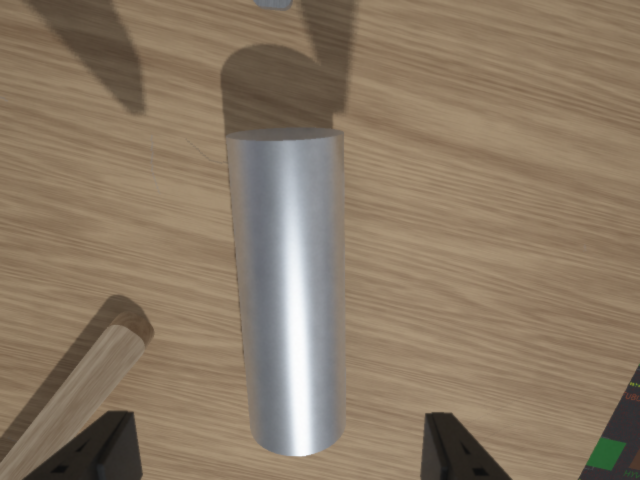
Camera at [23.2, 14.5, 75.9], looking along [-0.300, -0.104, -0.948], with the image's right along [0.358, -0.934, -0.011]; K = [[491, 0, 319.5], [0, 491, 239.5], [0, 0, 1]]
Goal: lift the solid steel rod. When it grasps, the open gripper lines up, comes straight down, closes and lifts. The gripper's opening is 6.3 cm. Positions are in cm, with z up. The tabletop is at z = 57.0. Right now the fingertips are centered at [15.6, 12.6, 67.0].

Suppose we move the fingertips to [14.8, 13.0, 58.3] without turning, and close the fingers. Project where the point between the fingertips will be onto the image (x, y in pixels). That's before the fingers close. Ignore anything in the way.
[282, 300]

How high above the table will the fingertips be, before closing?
1.3 cm

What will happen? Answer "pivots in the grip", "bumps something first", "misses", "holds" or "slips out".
holds

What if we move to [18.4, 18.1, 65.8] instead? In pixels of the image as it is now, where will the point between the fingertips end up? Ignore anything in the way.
[87, 233]

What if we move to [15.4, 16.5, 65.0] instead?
[140, 346]

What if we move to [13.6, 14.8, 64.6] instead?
[187, 413]

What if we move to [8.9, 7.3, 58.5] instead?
[359, 460]

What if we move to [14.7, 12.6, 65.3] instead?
[274, 423]

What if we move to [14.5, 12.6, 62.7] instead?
[279, 374]

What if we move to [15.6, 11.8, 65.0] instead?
[316, 398]
